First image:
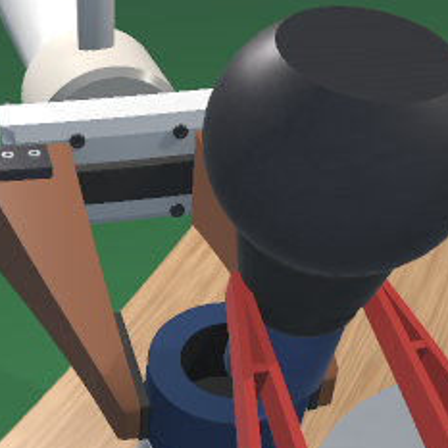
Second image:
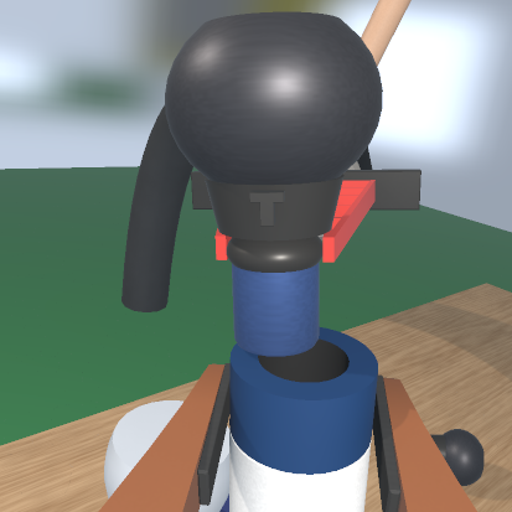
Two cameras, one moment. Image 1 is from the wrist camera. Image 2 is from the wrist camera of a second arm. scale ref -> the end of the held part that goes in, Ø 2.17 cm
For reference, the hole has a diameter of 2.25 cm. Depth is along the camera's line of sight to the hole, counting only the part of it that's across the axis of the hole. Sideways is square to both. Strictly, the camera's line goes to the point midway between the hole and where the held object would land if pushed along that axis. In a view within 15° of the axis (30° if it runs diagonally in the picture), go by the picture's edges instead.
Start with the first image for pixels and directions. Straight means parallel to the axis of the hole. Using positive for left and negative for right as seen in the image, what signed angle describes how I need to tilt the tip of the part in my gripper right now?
-4°
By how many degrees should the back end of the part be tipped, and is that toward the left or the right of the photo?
4°, toward the left.
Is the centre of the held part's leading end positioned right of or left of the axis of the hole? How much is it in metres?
right, 0.0088 m
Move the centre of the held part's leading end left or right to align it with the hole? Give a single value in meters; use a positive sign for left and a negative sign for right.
0.0088
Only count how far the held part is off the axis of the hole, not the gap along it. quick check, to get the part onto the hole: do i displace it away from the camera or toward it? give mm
away from the camera, 1.7 mm
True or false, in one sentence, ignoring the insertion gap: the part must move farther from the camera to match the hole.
True, it must move farther from the camera.
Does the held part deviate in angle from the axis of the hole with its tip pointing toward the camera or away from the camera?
away
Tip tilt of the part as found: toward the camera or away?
As found, the tip is tilted 2° away from the camera.
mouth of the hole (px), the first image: (233, 358)
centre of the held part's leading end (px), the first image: (273, 365)
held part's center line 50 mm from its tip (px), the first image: (334, 180)
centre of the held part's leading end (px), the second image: (276, 338)
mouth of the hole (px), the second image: (303, 357)
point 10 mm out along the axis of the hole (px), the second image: (305, 320)
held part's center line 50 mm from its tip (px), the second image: (273, 142)
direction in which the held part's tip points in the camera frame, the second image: [0.03, 0.97, 0.23]
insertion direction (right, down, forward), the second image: [-0.02, 0.96, 0.30]
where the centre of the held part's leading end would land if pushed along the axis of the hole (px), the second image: (276, 344)
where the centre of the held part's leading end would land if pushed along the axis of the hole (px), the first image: (272, 371)
